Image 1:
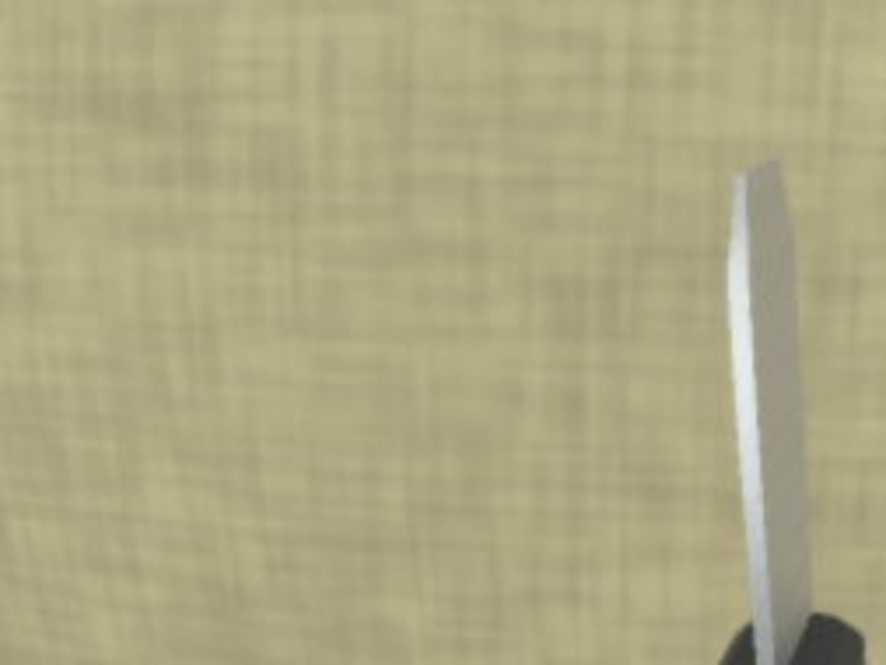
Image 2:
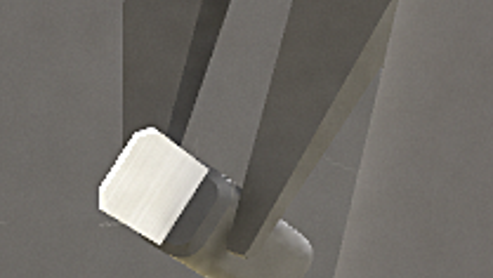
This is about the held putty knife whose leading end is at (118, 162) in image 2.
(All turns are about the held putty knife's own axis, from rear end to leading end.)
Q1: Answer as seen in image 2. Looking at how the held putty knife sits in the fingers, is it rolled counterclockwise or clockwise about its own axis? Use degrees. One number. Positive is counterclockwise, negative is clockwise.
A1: -16
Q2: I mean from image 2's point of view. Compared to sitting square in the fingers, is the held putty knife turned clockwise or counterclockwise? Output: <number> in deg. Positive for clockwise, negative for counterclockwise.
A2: +16
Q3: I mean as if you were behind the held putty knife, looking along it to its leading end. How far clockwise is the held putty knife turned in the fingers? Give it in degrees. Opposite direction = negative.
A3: -16
